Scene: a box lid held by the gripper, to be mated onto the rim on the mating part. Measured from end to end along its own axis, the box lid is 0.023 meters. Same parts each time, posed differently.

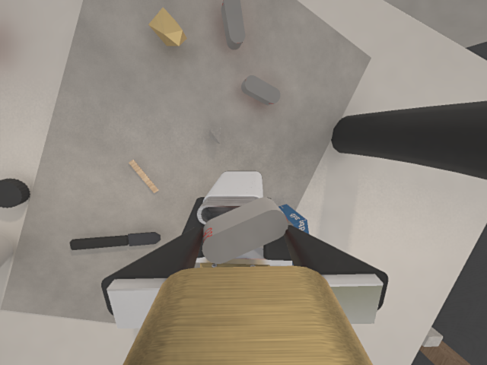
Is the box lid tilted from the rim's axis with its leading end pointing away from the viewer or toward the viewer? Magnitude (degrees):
away, 4 degrees

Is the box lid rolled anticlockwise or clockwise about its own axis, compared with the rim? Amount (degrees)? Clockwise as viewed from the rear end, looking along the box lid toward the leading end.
anticlockwise, 21 degrees

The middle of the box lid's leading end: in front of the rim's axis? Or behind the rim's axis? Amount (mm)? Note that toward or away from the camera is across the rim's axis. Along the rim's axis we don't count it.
in front, 2.3 mm

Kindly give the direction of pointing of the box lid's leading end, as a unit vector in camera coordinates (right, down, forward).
[-0.14, -0.27, 0.95]

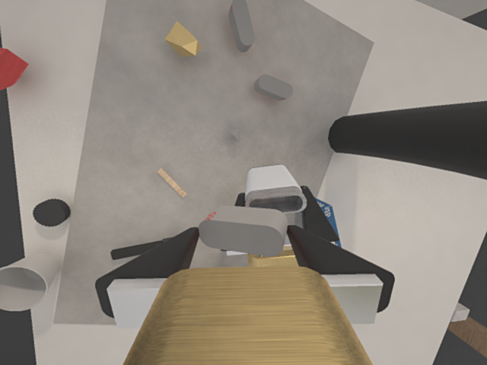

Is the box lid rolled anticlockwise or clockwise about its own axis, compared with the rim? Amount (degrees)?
clockwise, 5 degrees

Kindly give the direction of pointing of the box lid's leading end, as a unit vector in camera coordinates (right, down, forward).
[0.31, -0.31, 0.90]

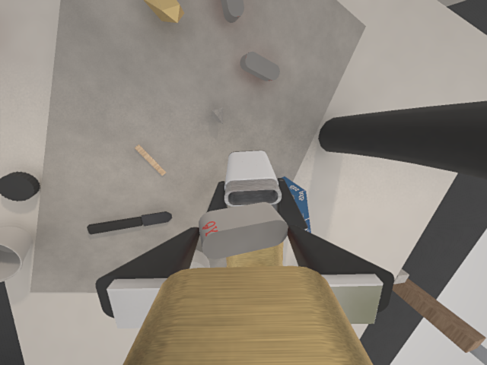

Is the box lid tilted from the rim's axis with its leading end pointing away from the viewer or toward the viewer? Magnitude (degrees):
0 degrees

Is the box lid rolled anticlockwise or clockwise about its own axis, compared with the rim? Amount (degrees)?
clockwise, 2 degrees

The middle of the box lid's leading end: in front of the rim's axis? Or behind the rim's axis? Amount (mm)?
in front, 4.1 mm

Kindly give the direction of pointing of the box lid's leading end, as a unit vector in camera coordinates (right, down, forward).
[-0.27, -0.41, 0.87]

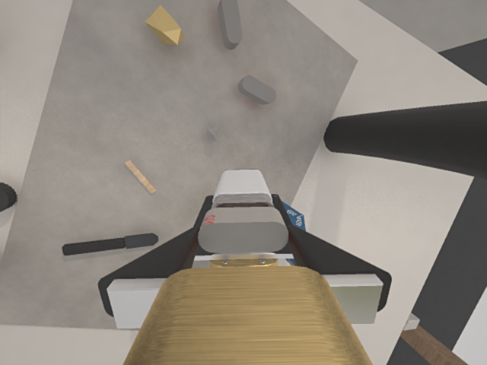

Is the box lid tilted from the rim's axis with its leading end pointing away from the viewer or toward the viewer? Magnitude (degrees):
0 degrees

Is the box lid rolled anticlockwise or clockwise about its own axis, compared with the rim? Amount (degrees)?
0 degrees

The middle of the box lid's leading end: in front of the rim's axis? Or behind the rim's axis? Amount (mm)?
0.0 mm

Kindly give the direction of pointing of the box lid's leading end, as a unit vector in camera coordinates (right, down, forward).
[0.00, -0.30, 0.96]

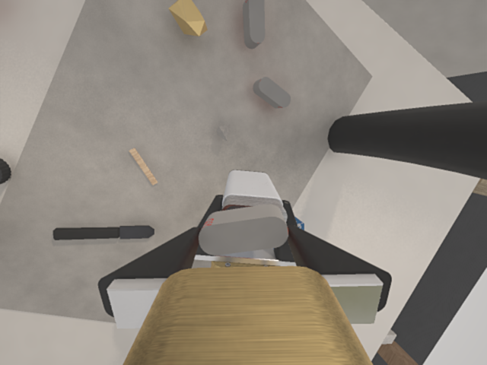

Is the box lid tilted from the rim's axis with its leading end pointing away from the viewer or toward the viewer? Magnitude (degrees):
away, 4 degrees

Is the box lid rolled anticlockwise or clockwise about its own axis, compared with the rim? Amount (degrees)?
anticlockwise, 15 degrees

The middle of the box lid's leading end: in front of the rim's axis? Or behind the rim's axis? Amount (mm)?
in front, 1.0 mm

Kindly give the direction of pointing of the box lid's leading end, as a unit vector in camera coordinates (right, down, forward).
[0.05, -0.24, 0.97]

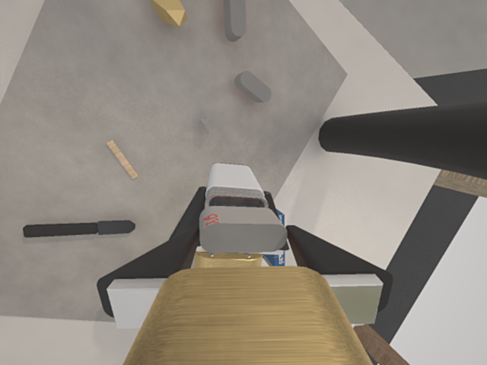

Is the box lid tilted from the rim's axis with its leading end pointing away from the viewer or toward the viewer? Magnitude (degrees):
toward, 3 degrees

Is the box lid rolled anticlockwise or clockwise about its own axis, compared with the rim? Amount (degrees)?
clockwise, 1 degree

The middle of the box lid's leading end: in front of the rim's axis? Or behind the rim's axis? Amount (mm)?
behind, 2.7 mm

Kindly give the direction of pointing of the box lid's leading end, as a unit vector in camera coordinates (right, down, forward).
[-0.20, -0.35, 0.92]

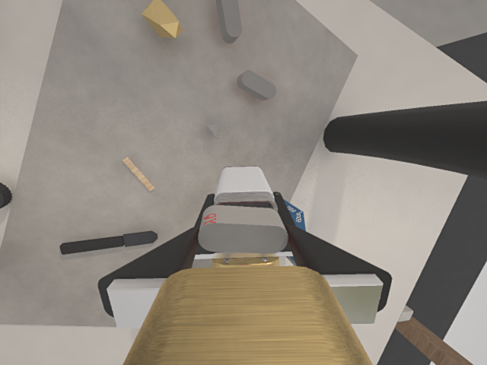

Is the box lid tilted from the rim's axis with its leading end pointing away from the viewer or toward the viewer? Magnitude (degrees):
toward, 3 degrees

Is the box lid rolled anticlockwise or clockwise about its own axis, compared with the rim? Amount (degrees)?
clockwise, 7 degrees

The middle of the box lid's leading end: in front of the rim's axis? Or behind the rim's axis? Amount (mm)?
behind, 0.1 mm

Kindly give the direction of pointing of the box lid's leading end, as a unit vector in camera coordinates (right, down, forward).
[-0.06, -0.37, 0.93]

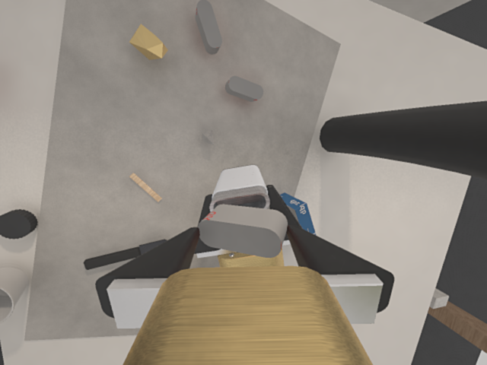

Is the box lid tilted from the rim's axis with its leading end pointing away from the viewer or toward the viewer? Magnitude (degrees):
toward, 4 degrees

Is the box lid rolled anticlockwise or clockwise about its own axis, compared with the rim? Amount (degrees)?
clockwise, 7 degrees

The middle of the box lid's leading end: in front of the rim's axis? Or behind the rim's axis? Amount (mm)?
behind, 0.5 mm

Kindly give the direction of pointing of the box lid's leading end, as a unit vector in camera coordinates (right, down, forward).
[0.35, -0.35, 0.87]
